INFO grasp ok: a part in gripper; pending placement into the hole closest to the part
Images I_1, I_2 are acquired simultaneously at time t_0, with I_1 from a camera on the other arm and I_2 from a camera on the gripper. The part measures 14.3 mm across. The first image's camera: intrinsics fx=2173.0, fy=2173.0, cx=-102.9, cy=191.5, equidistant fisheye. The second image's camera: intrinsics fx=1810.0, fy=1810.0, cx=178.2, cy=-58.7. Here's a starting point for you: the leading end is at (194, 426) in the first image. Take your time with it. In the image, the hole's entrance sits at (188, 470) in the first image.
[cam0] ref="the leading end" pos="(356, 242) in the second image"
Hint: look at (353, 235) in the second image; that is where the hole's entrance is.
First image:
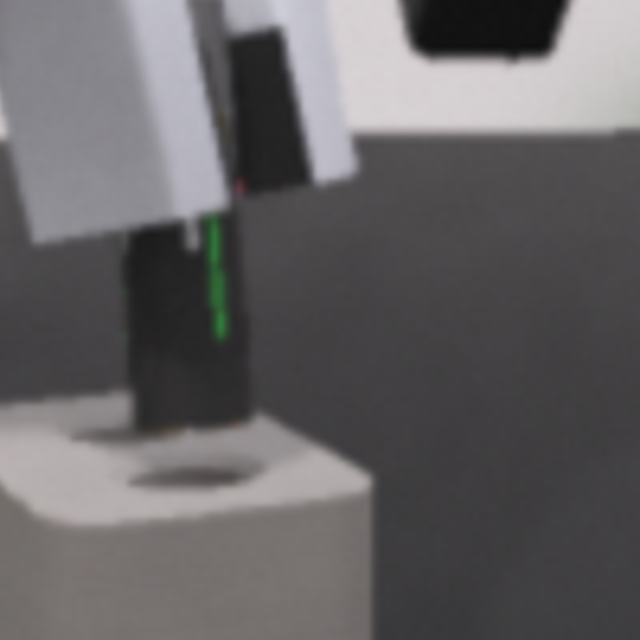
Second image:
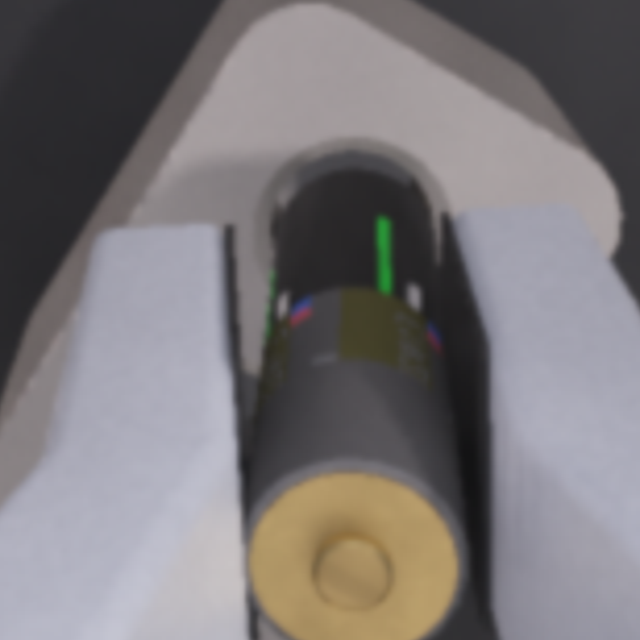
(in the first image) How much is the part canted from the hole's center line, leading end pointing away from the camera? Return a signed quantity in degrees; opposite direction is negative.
-7

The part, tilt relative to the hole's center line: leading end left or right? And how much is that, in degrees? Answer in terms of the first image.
Right, 2 degrees
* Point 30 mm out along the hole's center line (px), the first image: (180, 215)
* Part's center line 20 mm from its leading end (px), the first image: (182, 254)
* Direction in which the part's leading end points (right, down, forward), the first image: [0.08, 1.00, -0.01]
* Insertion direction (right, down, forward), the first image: [0.05, 0.99, 0.12]
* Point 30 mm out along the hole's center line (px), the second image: (376, 353)
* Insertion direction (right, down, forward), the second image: [0.04, -0.14, 0.99]
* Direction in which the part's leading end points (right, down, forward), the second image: [0.10, -0.24, 0.97]
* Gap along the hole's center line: 5 mm
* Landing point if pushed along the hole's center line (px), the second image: (352, 224)
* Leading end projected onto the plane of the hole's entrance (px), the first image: (195, 471)
